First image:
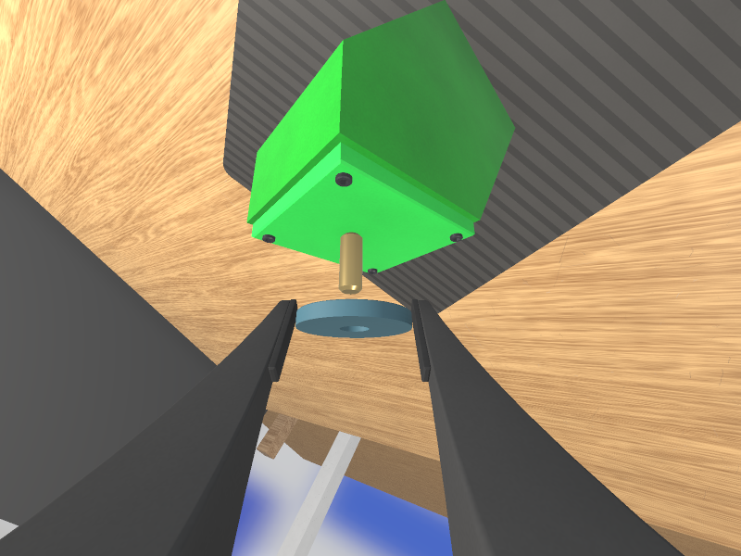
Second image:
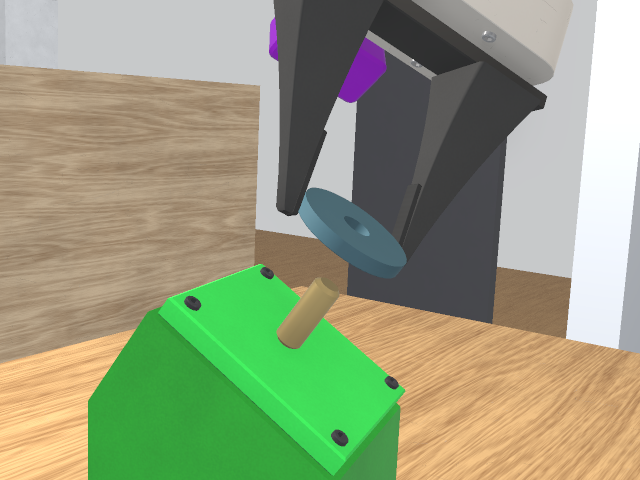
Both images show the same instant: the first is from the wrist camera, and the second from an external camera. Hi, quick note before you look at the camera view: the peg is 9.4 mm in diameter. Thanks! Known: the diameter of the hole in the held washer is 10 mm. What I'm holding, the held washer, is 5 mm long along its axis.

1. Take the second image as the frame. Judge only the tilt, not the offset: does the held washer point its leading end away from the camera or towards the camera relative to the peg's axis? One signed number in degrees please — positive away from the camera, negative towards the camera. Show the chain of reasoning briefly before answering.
Leading end at x=347, y=238
10 mm back along its center line: x=365, y=214
If it were straight, that would be at x=365, y=214
The difference has a component of 0.0 px away from the camera
At about 0.86 px/mm, that's 0.0 / 0.86 = 0.0 mm
Its back end leans asin(0.0 / 10) = 0° that way
Final answer: 0
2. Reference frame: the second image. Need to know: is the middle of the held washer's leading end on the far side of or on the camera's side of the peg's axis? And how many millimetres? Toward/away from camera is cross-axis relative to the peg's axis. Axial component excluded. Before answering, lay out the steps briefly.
The second image: leading end at x=347, y=238, peg at x=329, y=284
The first image: leading end at x=354, y=314, peg at x=350, y=292
Let g be the gap along the axis, d the offset away from the second image's camera, and s the offset to the right in the second image
s ≈ -4.3 mm
In the second image it looks 15.3 mm out along the axis: 0.93 g + 0.36 d = 15.3
In the first image it looks 7.7 mm out along the axis: 0.96 g - 0.26 d + 0.13 s = 7.7
Solving: g = 11.8 mm, d = 11.9 mm
Final answer: far side, 11.9 mm
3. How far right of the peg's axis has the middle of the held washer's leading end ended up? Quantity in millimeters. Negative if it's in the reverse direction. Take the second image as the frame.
-4.3
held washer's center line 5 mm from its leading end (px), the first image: x=354, y=328
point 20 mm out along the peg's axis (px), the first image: x=349, y=343
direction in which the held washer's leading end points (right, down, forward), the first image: [0.00, -0.94, 0.34]
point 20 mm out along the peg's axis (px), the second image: x=366, y=235
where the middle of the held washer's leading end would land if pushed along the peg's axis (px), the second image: x=326, y=265
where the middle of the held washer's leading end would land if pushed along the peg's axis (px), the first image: x=355, y=281
